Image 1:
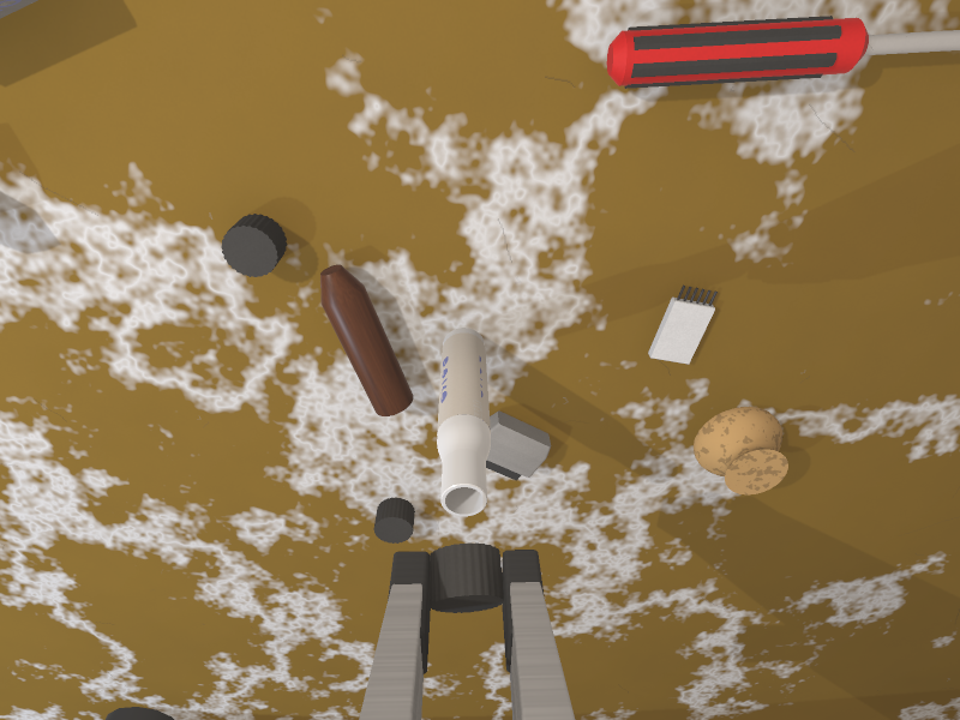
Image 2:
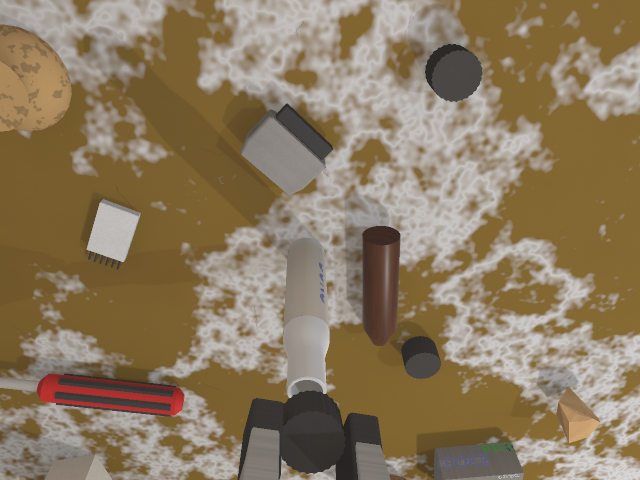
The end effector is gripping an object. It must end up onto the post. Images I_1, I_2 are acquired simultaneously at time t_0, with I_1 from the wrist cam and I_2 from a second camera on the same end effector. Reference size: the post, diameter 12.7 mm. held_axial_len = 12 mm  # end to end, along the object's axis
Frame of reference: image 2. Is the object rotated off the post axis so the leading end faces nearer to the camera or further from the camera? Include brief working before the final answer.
If it were straight, the object would be seen about 51° from end-on
It's seen about 29° from end-on
Its tail end leans 51 - 29 = 22° nearer to the camera, so its leading end points further from the camera
Final answer: Further
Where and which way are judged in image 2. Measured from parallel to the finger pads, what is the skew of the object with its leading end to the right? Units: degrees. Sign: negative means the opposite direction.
3
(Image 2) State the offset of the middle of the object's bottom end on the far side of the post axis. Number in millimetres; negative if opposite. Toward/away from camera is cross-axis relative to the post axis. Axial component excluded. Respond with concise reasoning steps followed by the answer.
Image 2: leading end at (309,419), post at (306,391)
Image 1: leading end at (464,554), post at (464,501)
Let g be the gap along the axis, d the offset away from image 2's camera, and s the offset to the right in image 2
s ≈ 1.0 mm
In image 2 it looks 7.7 mm out along the axis: 0.74 g + 0.67 d = 7.7
In image 1 it looks 13.2 mm out along the axis: 0.73 g - 0.66 d + 0.17 s = 13.2
Solving: g = 14.1 mm, d = -4.1 mm
Final answer: -4.1
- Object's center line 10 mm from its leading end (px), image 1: (466,596)
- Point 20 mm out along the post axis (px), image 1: (464,563)
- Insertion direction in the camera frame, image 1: [-0.03, -0.54, 0.84]
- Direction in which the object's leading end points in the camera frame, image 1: [-0.07, -0.81, 0.58]
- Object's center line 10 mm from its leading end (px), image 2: (311,438)
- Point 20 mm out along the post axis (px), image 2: (306,446)
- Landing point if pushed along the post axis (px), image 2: (309,382)
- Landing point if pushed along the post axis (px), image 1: (464,511)
